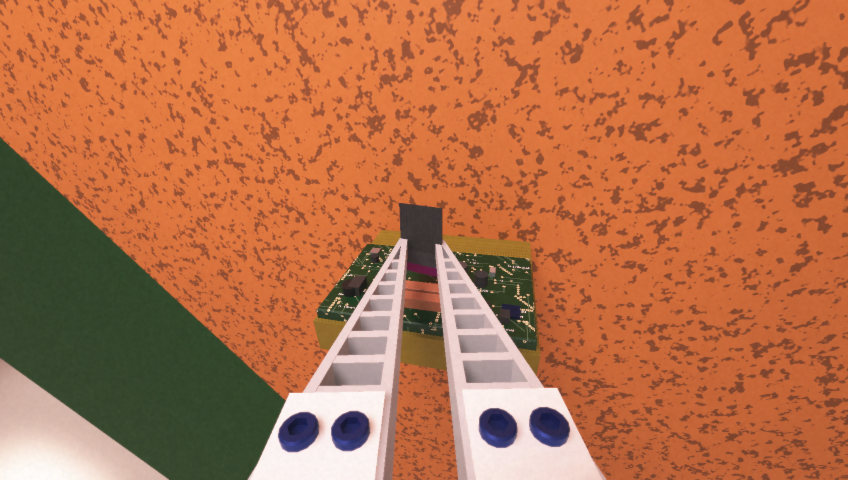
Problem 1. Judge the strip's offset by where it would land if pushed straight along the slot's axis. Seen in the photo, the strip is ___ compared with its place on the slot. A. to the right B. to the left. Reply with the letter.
B
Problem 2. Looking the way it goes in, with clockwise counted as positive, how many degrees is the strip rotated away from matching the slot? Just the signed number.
+13
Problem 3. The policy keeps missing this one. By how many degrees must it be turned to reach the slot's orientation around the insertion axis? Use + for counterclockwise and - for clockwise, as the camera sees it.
13°
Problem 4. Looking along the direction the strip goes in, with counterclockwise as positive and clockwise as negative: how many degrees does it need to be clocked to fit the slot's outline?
13°
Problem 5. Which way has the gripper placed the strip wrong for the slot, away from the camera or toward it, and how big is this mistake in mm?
Away from the camera, 4.9 mm.
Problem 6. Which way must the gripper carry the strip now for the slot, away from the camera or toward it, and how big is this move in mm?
Toward the camera, 4.9 mm.
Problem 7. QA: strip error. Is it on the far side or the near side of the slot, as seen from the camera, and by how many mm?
Far side, 4.9 mm
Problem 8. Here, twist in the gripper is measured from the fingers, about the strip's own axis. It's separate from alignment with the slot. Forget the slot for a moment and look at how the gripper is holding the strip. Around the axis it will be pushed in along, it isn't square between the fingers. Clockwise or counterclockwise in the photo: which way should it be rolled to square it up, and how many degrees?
counterclockwise, 27 degrees
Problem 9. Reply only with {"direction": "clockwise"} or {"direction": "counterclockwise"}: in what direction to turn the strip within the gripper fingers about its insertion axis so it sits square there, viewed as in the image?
{"direction": "counterclockwise"}
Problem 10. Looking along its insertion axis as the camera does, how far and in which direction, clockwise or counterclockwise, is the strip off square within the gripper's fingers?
It's 27° clockwise off square in the fingers.
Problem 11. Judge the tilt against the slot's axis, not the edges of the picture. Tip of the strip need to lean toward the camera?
No
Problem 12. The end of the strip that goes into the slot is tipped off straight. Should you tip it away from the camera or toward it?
away
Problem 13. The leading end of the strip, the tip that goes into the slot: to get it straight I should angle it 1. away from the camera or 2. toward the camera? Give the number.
1
